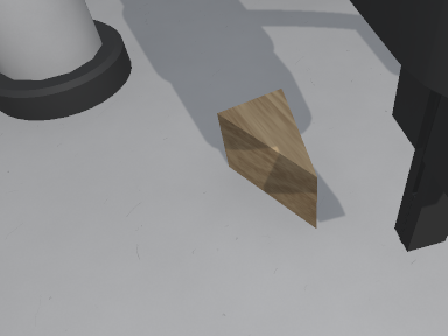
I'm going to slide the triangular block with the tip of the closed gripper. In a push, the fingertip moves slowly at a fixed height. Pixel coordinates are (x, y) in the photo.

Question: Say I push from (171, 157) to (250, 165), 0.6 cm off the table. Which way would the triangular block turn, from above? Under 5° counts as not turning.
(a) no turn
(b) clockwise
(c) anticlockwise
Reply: b
